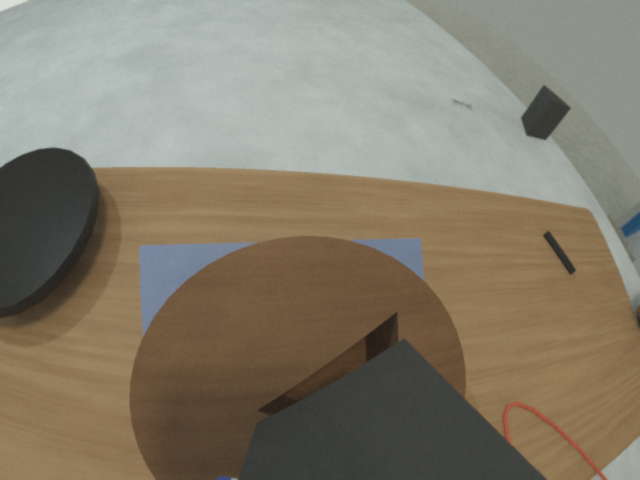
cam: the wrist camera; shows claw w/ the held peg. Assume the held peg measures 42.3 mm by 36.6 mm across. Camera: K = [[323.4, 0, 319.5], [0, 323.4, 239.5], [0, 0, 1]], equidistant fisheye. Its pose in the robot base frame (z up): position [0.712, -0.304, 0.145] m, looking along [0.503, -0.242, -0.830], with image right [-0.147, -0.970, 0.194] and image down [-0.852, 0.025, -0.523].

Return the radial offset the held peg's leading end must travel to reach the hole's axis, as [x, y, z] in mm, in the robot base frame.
[0.1, -5.1, 0.1]

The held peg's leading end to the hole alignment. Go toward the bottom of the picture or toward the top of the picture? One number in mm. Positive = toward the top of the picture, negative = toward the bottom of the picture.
0.5

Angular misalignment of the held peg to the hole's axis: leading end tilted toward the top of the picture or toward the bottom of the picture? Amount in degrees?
6° up

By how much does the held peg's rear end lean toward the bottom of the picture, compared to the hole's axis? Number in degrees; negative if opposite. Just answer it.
6

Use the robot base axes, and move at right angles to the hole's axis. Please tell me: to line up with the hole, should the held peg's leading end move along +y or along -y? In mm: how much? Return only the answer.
5.1 mm -y

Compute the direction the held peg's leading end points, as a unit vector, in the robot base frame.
[0.49, -0.22, -0.84]

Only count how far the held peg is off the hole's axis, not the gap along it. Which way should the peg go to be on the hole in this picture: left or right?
right

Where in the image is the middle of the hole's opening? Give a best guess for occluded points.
(355, 398)

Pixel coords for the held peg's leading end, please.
(354, 418)

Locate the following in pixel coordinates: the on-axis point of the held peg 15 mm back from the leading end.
(362, 452)

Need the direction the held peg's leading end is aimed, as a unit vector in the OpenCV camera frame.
[-0.02, 0.02, 1.00]

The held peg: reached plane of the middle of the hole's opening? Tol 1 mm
No

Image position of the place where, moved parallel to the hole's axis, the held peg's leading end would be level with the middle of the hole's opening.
(338, 401)

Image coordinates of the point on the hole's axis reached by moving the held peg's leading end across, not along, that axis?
(372, 414)

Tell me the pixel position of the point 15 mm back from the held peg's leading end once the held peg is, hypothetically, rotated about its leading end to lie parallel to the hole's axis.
(377, 444)
